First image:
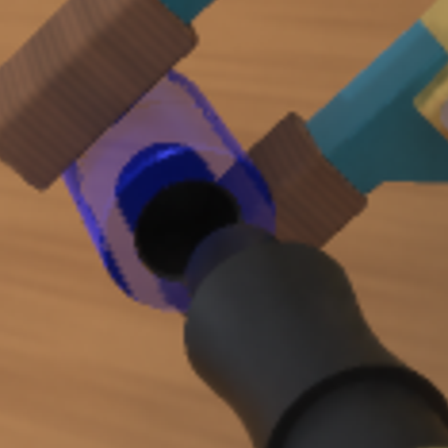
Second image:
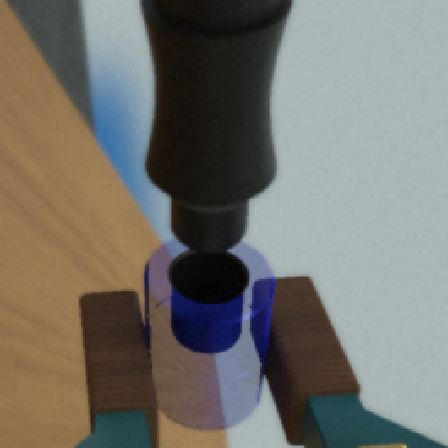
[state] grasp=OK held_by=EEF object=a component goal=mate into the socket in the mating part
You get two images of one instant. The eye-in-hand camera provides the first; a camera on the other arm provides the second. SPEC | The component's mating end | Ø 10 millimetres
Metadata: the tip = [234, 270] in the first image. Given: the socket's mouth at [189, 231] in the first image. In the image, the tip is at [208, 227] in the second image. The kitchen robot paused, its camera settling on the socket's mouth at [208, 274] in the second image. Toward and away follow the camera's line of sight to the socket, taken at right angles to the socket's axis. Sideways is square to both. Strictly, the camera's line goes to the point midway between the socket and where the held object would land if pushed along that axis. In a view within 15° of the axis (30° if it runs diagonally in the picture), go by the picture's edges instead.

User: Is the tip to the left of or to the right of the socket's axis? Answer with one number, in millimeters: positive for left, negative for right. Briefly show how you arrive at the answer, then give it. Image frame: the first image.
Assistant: Tip at [234, 270], socket at [189, 231]
Gap along the axis ≈ 10.5 mm
Pushed straight in, it lands at [206, 224]
Its miss has a component of 18.4 px right
Scale that way ≈ 10.13 px/mm
Offset = 18.4 / 10.13 = 1.8 mm
Final answer: -1.8
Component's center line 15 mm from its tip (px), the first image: [285, 345]
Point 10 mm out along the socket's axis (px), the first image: [215, 276]
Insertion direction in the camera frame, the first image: [-0.19, -0.42, 0.89]
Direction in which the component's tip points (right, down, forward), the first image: [-0.22, -0.42, 0.88]
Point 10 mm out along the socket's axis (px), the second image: [210, 220]
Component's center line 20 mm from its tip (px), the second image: [212, 101]
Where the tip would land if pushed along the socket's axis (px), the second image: [205, 283]
